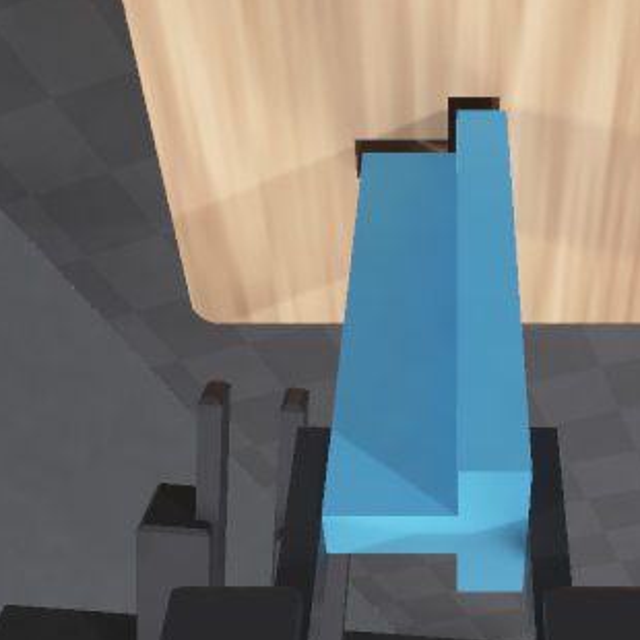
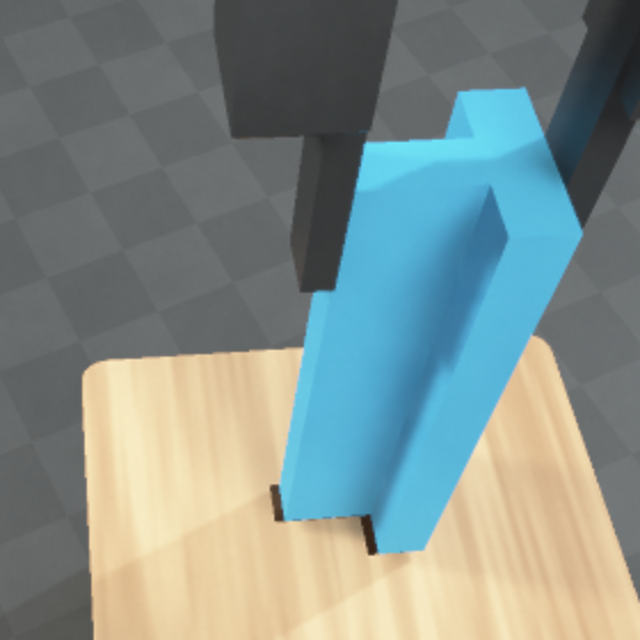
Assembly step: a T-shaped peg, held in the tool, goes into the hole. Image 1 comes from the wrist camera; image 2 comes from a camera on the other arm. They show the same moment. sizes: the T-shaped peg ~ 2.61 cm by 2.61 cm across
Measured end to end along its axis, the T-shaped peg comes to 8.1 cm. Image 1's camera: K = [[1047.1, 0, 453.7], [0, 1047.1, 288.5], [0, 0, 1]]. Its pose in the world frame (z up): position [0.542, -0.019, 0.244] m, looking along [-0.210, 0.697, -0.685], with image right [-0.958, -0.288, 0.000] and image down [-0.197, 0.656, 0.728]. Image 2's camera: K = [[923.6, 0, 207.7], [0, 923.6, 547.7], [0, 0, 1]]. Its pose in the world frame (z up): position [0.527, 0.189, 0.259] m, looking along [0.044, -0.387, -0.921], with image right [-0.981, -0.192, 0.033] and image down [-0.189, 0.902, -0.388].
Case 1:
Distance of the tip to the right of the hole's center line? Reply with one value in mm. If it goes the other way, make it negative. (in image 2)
1.8

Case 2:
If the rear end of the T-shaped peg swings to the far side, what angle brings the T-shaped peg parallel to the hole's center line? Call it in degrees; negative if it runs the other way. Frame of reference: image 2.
0.0

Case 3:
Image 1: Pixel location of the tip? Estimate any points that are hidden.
(434, 170)

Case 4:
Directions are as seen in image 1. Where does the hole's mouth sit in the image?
(426, 159)

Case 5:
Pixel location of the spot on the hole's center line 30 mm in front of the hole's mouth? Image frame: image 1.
(423, 263)

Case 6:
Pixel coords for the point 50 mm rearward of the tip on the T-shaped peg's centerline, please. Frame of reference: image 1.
(429, 364)

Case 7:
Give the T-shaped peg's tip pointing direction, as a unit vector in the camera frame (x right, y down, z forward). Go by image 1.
[0.00, -0.67, 0.74]

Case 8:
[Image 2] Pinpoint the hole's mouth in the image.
(337, 498)

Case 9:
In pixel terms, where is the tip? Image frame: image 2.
(346, 498)

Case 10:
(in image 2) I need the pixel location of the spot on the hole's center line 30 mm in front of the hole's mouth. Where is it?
(362, 410)

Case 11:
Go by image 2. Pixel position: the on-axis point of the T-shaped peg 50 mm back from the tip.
(398, 329)

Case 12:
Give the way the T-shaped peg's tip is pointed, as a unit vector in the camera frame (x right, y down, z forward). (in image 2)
[-0.02, 0.46, 0.89]

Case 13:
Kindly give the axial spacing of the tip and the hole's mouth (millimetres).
2.1 mm

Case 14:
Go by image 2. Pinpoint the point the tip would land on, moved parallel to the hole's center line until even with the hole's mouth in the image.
(344, 503)

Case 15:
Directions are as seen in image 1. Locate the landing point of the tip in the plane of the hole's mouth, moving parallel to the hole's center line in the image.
(434, 164)

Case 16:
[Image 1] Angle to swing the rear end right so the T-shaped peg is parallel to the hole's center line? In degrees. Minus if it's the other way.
0.0
